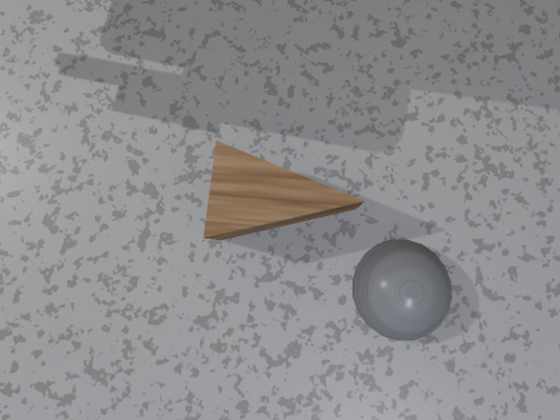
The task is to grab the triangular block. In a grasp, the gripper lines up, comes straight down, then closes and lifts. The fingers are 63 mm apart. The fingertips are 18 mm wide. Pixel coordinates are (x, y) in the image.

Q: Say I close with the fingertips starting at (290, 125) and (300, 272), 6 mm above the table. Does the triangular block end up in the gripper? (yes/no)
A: yes
